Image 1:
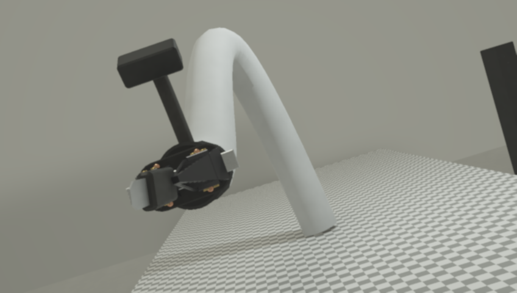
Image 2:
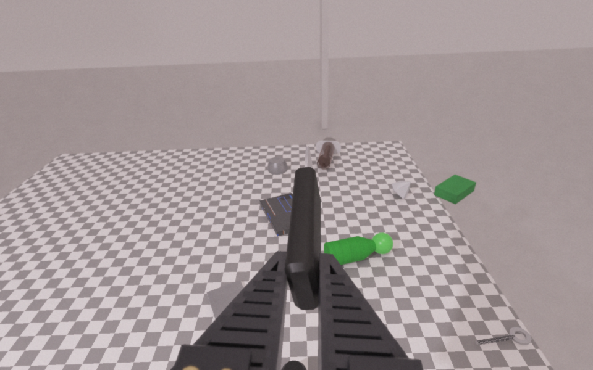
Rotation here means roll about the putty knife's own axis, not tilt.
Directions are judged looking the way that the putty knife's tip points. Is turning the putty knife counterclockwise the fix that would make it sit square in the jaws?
no

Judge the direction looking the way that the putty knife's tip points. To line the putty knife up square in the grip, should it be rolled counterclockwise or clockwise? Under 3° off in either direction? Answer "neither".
clockwise
